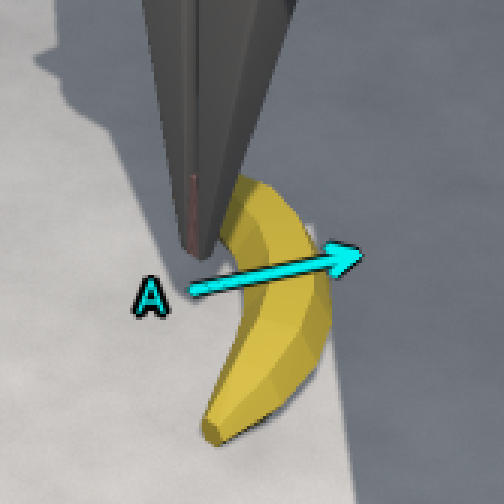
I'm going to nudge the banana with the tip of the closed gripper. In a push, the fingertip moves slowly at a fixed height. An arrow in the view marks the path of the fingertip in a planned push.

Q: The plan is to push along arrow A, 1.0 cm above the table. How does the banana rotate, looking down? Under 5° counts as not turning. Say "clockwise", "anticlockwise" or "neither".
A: clockwise
